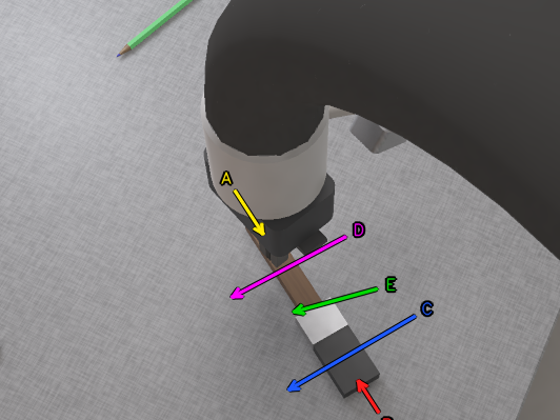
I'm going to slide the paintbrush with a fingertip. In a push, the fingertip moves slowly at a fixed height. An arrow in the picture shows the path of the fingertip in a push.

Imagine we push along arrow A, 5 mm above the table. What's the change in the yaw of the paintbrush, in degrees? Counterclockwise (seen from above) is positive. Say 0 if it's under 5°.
0
